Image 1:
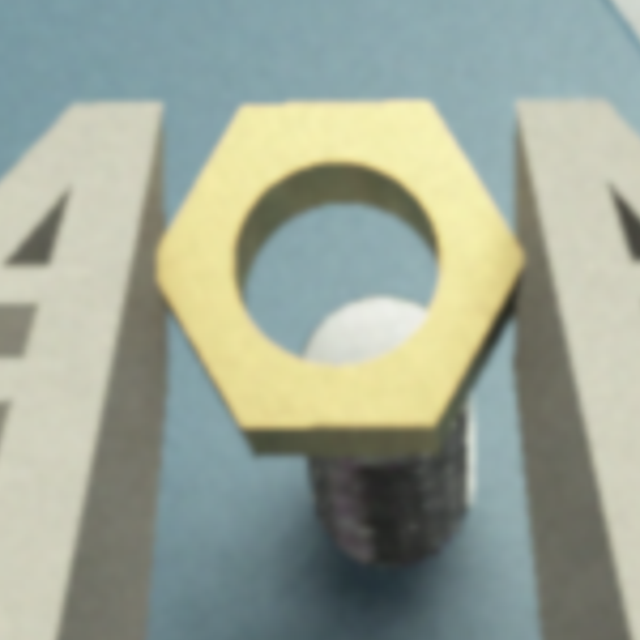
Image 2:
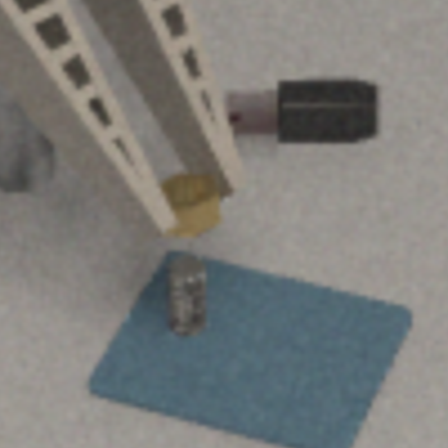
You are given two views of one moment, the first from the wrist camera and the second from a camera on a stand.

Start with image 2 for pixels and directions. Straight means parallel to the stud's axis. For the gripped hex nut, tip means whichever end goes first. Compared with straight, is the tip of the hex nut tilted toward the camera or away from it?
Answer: The tip is tilted 7° toward the camera.

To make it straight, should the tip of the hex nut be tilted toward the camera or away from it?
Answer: The tip should be tilted 7° away from the camera.

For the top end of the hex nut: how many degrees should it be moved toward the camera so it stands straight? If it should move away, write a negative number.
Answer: +7°

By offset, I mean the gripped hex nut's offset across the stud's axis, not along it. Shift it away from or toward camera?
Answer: Toward

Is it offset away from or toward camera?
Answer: Away

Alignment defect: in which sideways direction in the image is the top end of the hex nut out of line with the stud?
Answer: Left

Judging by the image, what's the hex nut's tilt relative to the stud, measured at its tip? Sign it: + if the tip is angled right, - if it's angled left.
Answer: 6°
